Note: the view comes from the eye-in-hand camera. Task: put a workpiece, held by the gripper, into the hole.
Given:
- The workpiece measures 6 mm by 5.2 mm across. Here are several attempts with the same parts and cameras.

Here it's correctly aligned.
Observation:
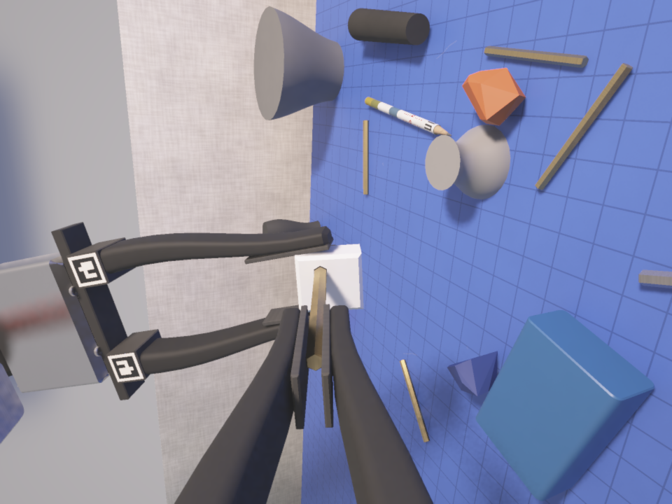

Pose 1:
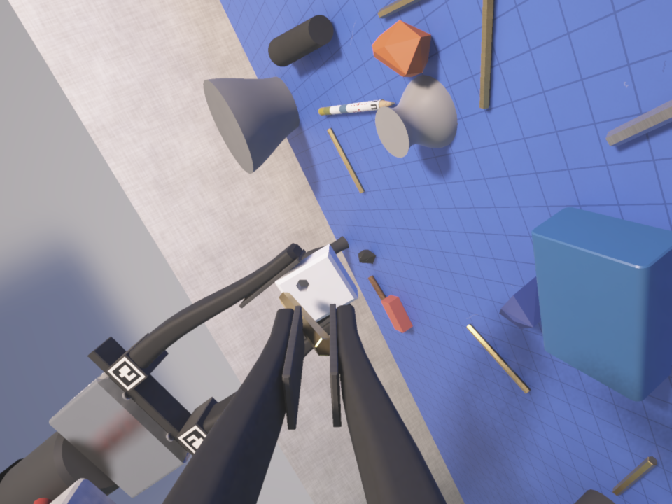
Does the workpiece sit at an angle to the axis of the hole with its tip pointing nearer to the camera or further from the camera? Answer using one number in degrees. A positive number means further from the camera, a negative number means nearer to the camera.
14

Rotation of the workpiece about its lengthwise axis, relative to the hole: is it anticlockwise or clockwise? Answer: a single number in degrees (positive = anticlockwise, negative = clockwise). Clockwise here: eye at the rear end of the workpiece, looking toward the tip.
-10

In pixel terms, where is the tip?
(285, 297)

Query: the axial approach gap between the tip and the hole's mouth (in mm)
10.6

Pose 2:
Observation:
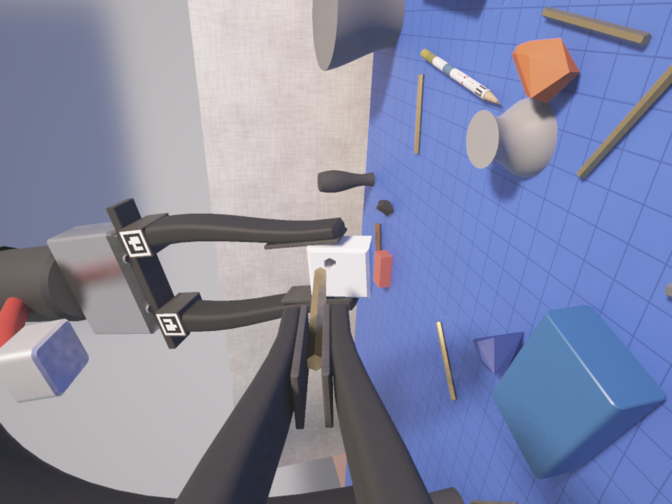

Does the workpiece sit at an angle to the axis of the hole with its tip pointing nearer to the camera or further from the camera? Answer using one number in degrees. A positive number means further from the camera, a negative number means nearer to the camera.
12

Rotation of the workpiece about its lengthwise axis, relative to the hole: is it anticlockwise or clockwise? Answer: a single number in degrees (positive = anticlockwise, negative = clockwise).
0

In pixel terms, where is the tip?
(320, 272)

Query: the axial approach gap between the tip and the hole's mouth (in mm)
14.4

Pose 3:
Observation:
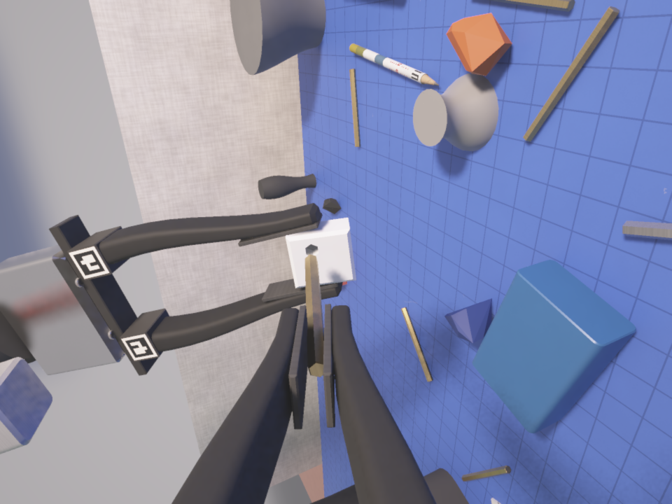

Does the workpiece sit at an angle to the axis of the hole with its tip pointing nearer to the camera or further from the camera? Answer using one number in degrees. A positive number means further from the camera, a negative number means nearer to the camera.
1

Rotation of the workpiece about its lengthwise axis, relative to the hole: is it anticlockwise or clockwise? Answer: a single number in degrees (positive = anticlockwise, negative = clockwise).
5

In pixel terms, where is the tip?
(311, 259)

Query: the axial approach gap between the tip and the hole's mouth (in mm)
10.4

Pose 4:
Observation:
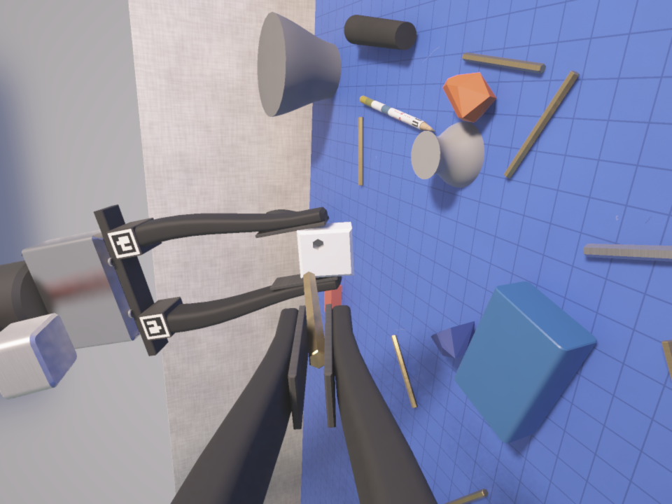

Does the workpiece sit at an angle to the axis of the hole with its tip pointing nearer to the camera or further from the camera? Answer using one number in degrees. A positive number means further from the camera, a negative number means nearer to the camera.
3

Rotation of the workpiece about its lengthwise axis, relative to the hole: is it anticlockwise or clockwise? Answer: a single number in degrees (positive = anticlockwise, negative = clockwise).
0

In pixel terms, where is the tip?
(309, 277)

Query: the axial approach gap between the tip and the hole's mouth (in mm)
43.5

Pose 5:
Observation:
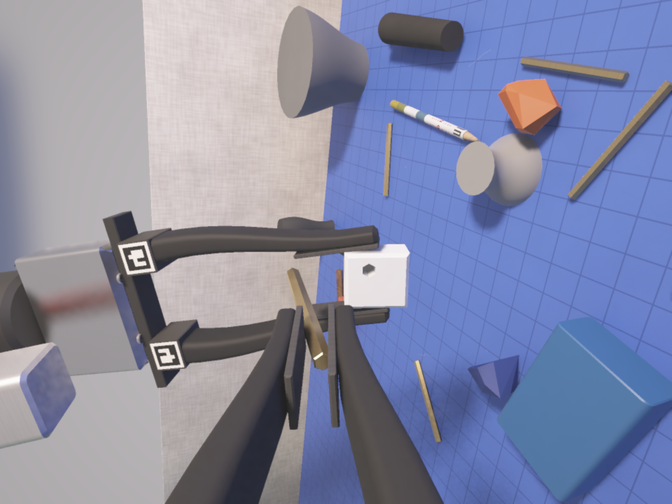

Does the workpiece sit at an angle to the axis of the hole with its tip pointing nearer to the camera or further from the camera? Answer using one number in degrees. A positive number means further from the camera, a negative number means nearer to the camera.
0

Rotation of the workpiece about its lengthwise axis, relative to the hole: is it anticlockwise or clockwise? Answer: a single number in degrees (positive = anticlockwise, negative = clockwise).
3

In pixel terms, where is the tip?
(292, 273)

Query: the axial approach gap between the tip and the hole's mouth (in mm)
6.0

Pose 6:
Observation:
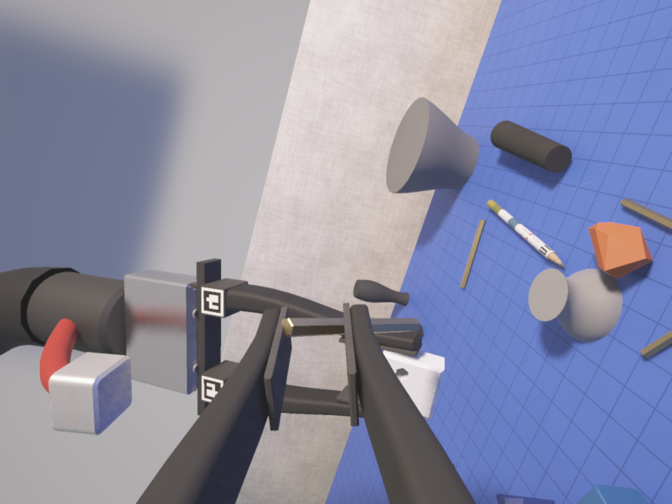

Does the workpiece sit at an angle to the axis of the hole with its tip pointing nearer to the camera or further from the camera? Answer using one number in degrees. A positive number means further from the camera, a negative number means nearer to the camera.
10

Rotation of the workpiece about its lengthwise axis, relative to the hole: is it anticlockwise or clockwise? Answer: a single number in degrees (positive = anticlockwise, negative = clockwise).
0

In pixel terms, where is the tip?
(414, 324)

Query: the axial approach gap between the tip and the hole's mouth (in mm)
20.9

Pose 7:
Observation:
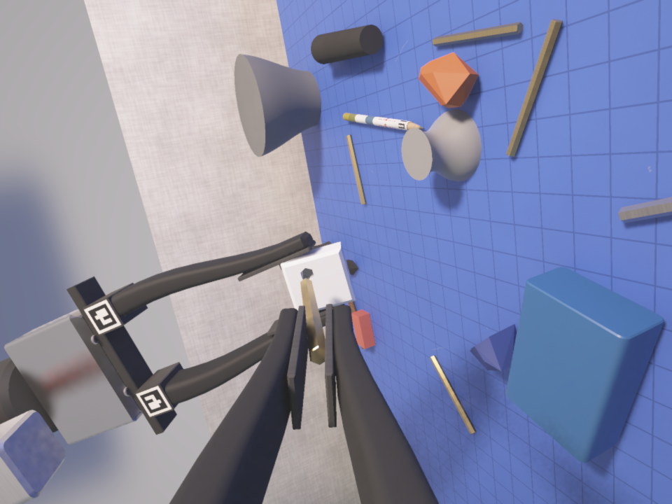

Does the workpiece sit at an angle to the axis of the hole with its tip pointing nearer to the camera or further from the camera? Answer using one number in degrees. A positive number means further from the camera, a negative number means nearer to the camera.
4

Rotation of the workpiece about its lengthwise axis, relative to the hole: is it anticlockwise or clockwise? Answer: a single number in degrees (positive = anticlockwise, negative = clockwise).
-13

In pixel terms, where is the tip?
(306, 284)

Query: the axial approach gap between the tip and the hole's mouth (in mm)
11.6
